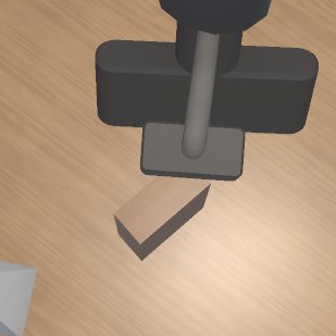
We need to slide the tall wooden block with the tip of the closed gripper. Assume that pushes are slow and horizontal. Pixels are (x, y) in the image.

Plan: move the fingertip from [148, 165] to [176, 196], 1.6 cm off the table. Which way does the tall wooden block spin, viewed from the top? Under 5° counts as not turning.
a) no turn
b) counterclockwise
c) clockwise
c
